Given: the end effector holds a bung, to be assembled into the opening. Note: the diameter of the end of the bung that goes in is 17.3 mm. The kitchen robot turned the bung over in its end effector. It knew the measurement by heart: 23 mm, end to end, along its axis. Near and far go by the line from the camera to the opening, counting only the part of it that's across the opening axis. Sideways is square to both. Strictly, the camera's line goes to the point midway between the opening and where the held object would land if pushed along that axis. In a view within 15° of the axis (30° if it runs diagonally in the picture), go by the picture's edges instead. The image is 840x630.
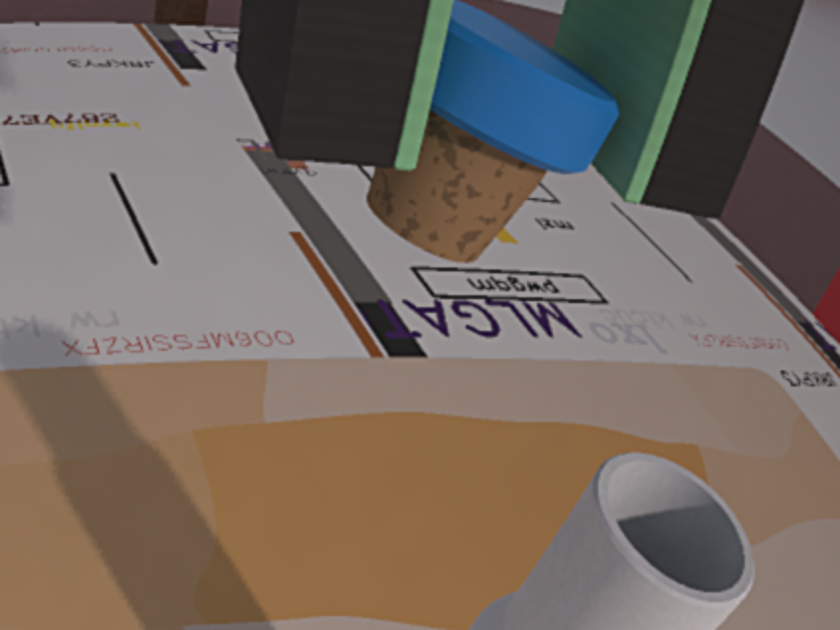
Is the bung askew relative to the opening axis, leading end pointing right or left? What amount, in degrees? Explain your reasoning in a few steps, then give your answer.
Leading end at (423, 224)
20 mm back along its center line: (504, 70)
If it were straight, that would be at (474, 60)
The difference has a component of 26.7 px right
At about 9.84 px/mm, that's 26.7 / 9.84 = 2.7 mm
Its rear end leans asin(2.7 / 20) = 8° that way, so its leading end points left
So: Left, 8°

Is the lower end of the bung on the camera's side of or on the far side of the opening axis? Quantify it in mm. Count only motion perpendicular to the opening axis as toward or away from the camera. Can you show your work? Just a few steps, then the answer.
Leading end at (423, 224), opening at (678, 523)
Gap along the axis ≈ 10.1 mm
Pushed straight in, it lands at (398, 298)
Its miss has a component of 54.0 px away from the camera
Scale that way ≈ 4.88 px/mm
Offset = 54.0 / 4.88 = 11.1 mm
So: Far side, 11.1 mm

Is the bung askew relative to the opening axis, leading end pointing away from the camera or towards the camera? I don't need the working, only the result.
Towards

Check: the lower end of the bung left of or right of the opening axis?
Left
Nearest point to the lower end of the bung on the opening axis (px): (728, 454)
